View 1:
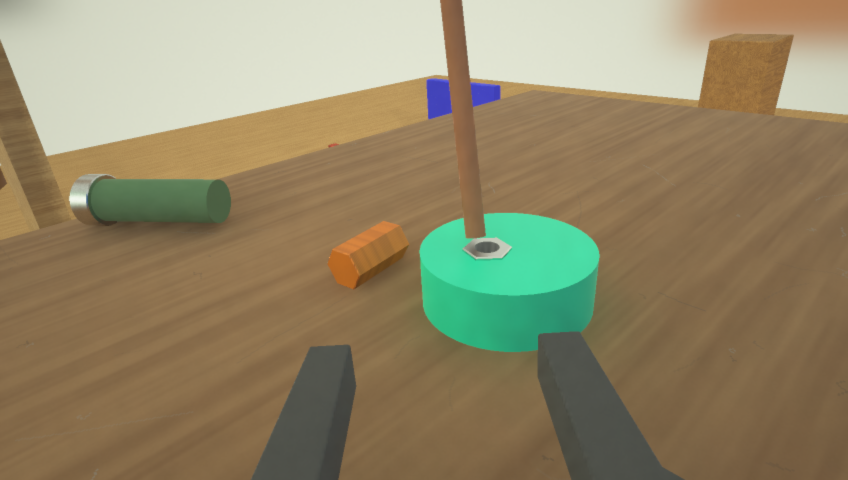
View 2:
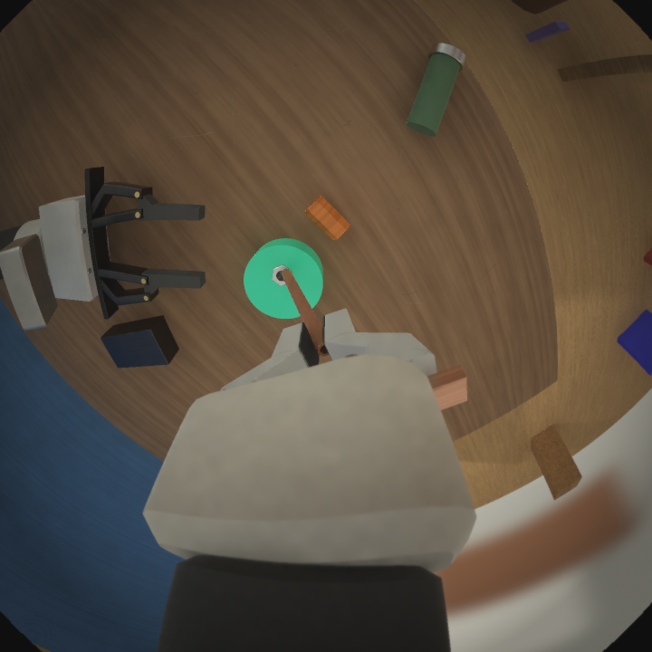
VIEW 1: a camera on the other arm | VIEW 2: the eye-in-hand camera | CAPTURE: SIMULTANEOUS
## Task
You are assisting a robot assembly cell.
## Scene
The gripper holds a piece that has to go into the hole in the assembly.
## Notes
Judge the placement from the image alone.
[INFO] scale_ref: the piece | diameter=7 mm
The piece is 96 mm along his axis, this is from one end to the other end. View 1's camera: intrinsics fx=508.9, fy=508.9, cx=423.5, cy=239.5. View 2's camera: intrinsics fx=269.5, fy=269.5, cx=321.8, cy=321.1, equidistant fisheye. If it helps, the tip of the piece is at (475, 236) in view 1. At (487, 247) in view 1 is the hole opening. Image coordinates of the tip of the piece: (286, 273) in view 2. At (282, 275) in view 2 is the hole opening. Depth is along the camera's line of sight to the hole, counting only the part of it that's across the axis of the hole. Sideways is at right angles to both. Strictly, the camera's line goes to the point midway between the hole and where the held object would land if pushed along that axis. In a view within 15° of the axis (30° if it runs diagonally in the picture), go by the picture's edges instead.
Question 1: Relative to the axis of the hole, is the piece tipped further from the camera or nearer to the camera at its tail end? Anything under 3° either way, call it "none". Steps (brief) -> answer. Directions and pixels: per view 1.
If it were straight, the piece would be seen about 64° from end-on
It's seen about 80° from end-on
Its tail end leans 80 - 64 = 16° further from the camera, so its tip points nearer to the camera
Answer: Further
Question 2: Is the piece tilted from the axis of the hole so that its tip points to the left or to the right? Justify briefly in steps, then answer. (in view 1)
Tip at (475, 236)
50 mm back along its center line: (460, 87)
If it were straight, that would be at (474, 87)
The difference has a component of 15.3 px to the left
At about 3.2 px/mm, that's 15.3 / 3.2 = 4.8 mm
Its tail end leans asin(4.8 / 50) = 6° that way, so its tip points to the right
Answer: Right
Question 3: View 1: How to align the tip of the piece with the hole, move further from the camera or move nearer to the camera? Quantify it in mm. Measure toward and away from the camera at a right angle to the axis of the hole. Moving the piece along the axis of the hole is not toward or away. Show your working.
View 1: tip at (475, 236), hole at (487, 247)
View 2: tip at (286, 273), hole at (282, 275)
Let g be the gap along the axis, d the offset away from view 1's camera, and s the offset to the right in view 1
s ≈ -3.8 mm
In view 1 it looks 3.6 mm out along the axis: 0.89 g + 0.46 d + 0.01 s = 3.6
In view 2 it looks 2.2 mm across the axis (right is positive): 0.99 d + 0.17 s = 2.2
Solving: g = 2.6 mm, d = 2.9 mm
Answer: Nearer, 2.9 mm
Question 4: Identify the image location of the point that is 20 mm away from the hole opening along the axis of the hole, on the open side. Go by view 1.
(487, 191)
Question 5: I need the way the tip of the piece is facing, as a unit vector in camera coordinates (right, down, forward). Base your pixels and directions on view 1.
[0.12, 0.98, 0.16]
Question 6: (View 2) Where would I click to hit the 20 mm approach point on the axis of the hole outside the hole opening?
(277, 287)
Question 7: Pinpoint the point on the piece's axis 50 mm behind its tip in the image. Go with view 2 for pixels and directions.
(301, 302)
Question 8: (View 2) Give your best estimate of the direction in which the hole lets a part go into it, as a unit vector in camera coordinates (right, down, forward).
[0.01, -0.52, 0.86]
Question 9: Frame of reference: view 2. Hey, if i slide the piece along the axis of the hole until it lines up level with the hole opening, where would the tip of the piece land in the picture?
(286, 272)
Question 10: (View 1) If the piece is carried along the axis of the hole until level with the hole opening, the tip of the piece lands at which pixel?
(475, 243)
